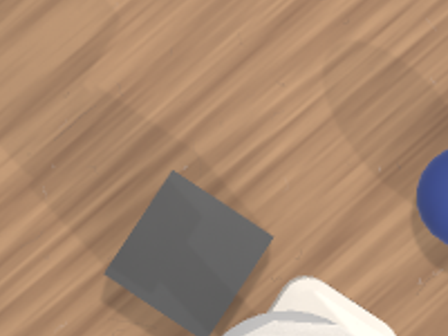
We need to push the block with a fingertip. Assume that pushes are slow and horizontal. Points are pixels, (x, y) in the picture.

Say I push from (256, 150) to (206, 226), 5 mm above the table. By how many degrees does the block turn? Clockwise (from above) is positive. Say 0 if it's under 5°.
0

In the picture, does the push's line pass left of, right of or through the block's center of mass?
Through it

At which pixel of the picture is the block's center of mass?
(189, 254)

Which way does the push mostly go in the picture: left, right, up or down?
down
